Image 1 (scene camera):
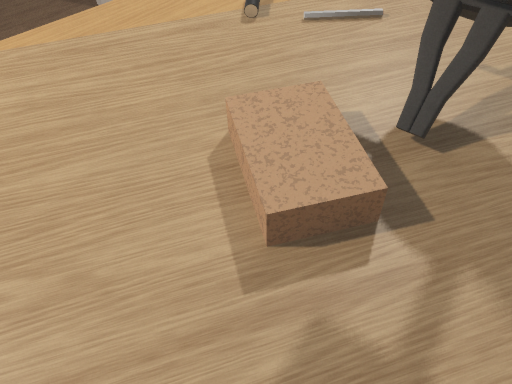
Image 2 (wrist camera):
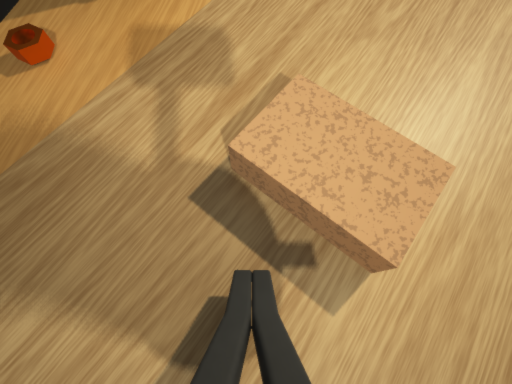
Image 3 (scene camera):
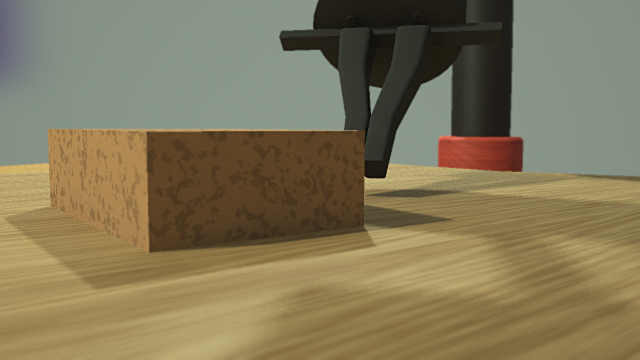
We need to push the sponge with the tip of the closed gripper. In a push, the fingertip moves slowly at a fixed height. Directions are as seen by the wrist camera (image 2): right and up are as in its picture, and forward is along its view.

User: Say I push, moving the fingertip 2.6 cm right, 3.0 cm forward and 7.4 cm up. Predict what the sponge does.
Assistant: It slides, and turns clockwise by about 30° (seen from above).

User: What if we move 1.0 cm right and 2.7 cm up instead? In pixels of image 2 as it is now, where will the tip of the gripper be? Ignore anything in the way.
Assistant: (270, 228)
